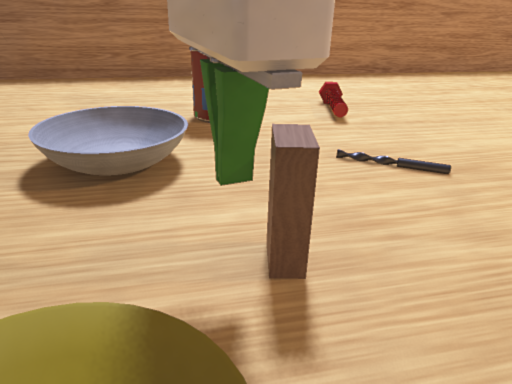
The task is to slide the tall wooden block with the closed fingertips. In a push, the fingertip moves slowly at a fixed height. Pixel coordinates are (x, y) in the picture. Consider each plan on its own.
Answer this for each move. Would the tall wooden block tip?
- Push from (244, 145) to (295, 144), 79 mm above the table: Yes
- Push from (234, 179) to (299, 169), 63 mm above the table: Yes
